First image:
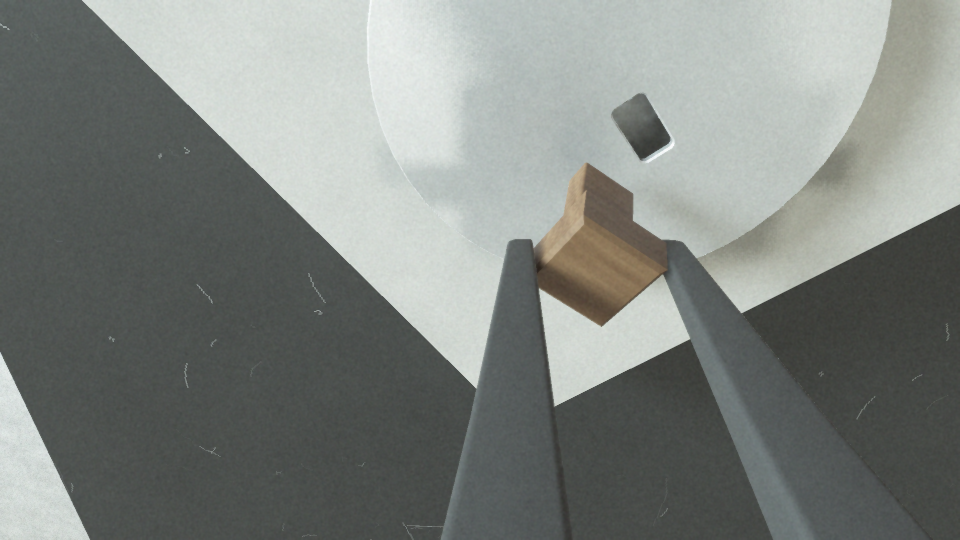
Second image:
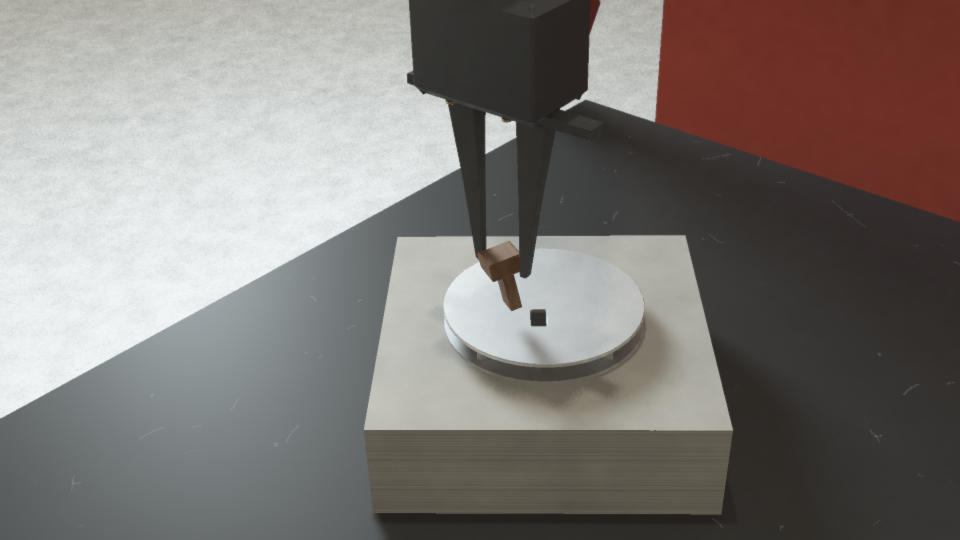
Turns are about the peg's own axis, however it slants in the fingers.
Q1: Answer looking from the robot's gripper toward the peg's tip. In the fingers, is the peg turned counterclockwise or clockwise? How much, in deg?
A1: 31 deg clockwise
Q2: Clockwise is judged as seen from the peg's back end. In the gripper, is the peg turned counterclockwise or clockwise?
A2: Clockwise
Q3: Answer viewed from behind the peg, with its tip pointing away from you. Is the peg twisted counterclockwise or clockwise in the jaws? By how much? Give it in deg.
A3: 31 deg clockwise
